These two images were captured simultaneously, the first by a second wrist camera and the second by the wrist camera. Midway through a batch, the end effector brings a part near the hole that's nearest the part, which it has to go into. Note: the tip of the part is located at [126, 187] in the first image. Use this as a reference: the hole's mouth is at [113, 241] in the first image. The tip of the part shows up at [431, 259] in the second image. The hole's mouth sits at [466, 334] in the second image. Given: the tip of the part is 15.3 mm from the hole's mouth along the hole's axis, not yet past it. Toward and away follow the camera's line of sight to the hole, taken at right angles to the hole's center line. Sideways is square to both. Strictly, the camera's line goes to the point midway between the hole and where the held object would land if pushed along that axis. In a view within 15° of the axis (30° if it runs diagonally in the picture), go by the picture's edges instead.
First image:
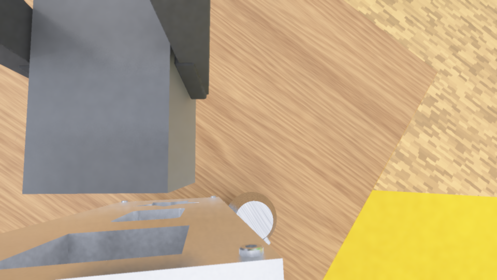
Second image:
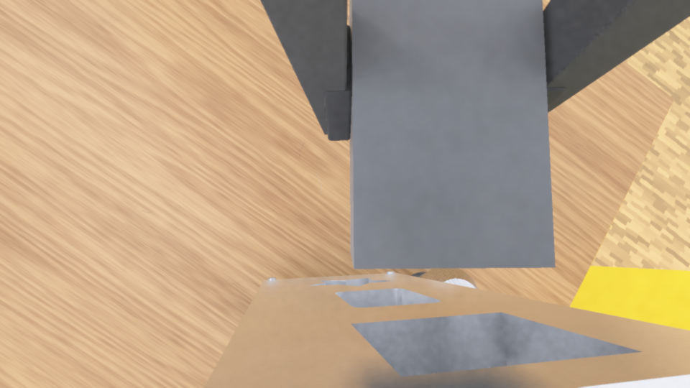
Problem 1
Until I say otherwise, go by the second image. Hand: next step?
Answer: Swing the part's rear end 3° to the left and 3° away from the viewer, pivoting on its tip. Turn it 9° anticlockwise, as seen from its rear end. Move the part 6.3 mm to the right and 13.5 mm toward the viewer. Then slide it straight in.

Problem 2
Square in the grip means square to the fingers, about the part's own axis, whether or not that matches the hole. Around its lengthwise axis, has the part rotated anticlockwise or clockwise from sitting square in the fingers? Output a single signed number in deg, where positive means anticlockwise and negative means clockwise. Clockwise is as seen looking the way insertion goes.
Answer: 0

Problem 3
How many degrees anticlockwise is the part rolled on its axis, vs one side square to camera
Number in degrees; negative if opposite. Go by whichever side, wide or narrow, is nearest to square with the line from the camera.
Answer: 13
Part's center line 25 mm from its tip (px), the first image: [128, 116]
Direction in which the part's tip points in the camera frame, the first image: [0.01, 1.00, -0.08]
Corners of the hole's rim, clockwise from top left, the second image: [350, 323], [501, 312], [642, 351], [401, 376]
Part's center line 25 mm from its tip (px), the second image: [429, 161]
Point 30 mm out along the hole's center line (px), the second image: [454, 192]
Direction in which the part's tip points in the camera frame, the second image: [0.01, 1.00, -0.08]
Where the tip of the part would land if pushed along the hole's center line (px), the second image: [436, 322]
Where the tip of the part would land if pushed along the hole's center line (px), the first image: [125, 232]
